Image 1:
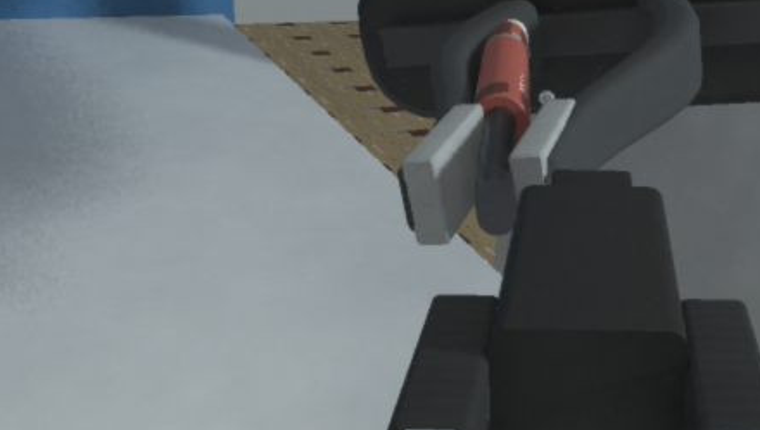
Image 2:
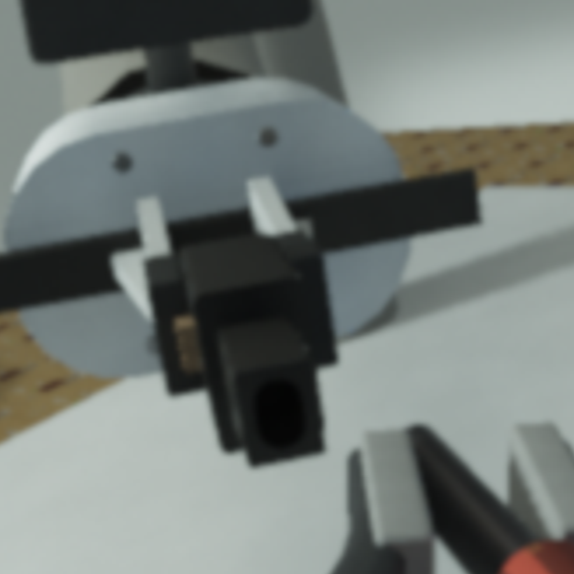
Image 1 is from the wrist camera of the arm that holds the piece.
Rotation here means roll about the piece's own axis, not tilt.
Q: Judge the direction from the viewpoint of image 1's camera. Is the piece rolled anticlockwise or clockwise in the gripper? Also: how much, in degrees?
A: 0 deg
